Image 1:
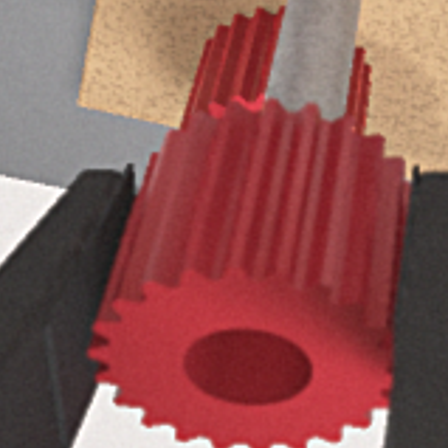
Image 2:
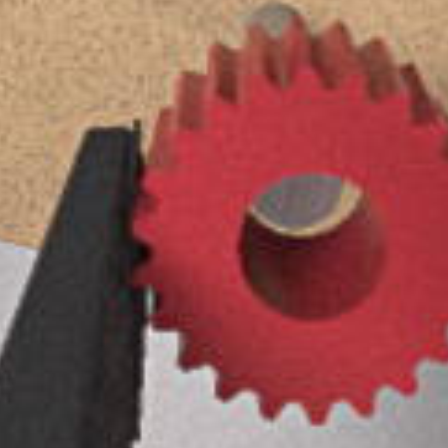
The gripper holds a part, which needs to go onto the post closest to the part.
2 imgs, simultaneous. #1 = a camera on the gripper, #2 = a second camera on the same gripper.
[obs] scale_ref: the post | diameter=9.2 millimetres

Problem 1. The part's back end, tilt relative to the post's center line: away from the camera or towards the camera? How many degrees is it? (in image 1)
0 deg
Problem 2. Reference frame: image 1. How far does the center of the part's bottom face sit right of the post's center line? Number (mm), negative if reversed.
-0.5
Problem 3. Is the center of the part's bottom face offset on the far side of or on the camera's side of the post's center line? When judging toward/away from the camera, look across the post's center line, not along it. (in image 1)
far side
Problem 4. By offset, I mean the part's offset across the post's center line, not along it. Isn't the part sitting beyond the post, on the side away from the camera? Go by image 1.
Yes
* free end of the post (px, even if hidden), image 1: (288, 189)
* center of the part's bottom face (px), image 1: (282, 196)
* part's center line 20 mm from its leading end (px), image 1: (250, 356)
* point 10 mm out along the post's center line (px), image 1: (273, 264)
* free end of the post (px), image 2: (294, 180)
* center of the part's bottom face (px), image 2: (301, 171)
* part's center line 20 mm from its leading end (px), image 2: (311, 242)
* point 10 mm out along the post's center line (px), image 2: (298, 214)
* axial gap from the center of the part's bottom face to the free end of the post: 0.2 mm
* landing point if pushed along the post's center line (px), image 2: (301, 170)
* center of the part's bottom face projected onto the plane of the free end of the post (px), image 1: (282, 195)
